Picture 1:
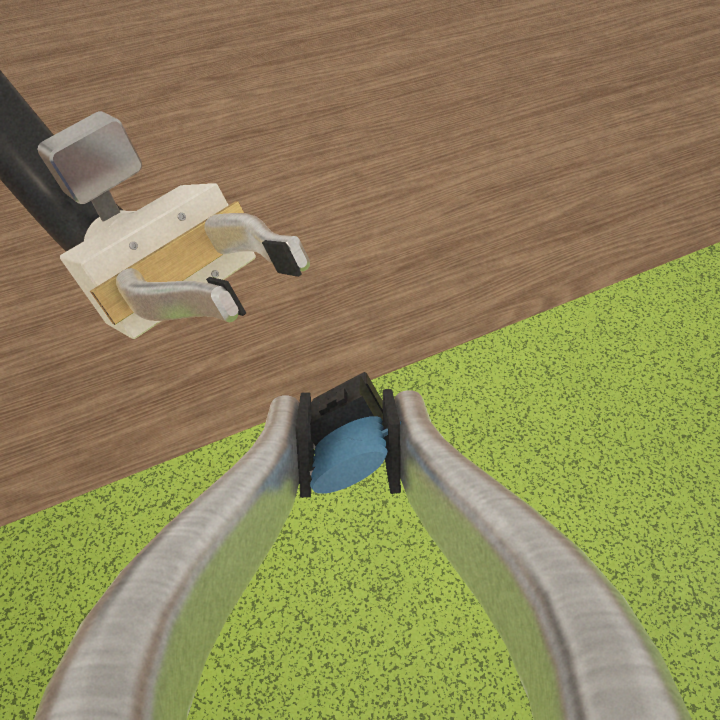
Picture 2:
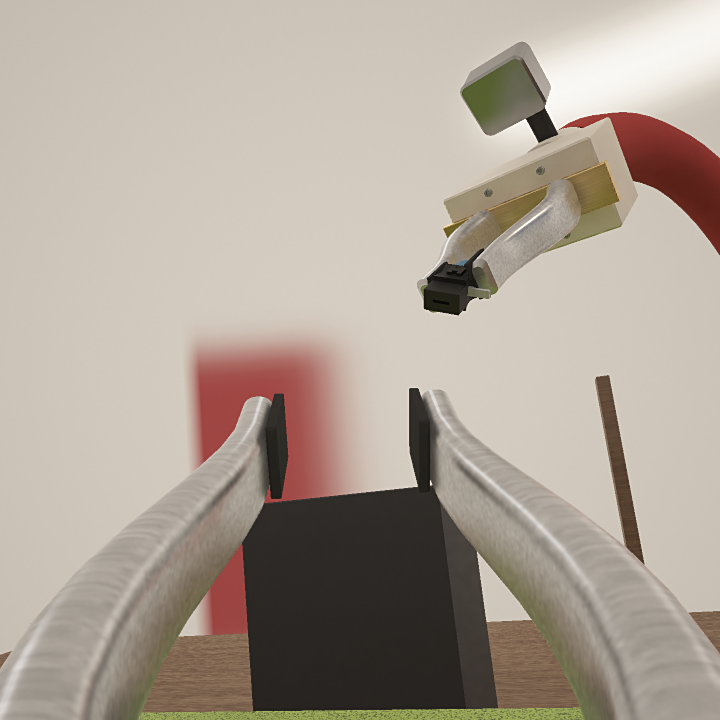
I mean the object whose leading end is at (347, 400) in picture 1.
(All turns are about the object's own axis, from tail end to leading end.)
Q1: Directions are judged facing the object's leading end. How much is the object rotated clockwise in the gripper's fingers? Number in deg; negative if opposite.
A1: 27

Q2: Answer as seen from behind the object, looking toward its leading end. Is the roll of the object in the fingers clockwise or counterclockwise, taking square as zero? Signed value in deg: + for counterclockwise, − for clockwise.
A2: 27

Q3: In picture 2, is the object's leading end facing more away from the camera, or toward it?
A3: Toward

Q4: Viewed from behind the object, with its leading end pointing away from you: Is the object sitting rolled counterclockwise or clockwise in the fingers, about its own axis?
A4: Counterclockwise
